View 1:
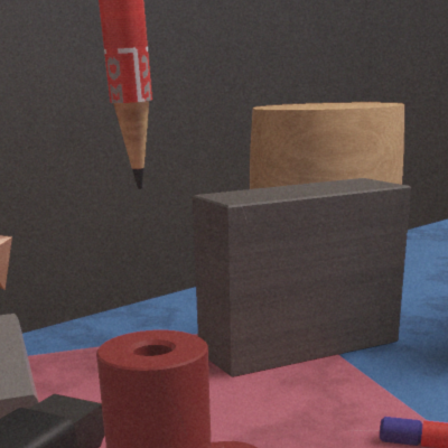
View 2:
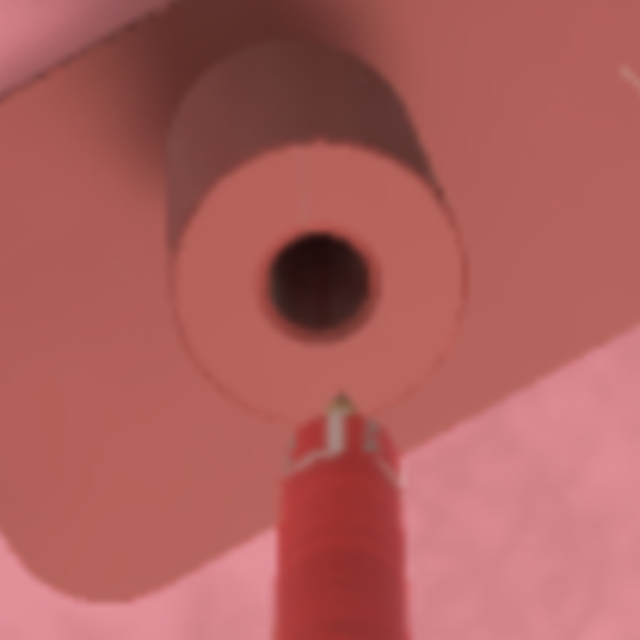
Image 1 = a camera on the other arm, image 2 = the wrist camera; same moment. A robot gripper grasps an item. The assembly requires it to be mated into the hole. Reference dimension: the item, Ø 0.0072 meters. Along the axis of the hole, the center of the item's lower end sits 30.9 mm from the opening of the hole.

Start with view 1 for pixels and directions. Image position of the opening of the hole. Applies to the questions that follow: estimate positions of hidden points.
[152, 347]
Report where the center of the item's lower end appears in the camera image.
[140, 188]
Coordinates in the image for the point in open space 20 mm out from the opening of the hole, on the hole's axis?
[145, 248]
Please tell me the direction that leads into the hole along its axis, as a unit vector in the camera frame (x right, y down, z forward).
[0.03, 0.91, 0.41]
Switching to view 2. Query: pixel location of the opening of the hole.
[319, 284]
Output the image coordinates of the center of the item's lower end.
[341, 399]
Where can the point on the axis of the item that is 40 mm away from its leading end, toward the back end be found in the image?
[341, 611]
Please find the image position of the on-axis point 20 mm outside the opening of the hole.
[335, 356]
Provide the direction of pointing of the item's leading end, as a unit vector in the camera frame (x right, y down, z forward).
[-0.01, -0.19, 0.98]
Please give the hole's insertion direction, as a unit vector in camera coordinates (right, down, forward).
[-0.07, -0.19, 0.98]
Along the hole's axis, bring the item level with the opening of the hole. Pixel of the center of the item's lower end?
[316, 282]
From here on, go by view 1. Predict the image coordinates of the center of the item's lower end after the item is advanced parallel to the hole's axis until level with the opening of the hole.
[151, 347]
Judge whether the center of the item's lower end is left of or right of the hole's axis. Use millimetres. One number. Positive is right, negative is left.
0
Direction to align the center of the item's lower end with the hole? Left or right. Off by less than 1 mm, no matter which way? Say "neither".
neither
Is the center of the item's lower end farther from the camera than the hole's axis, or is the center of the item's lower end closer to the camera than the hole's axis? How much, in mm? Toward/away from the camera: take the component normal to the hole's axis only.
0 mm
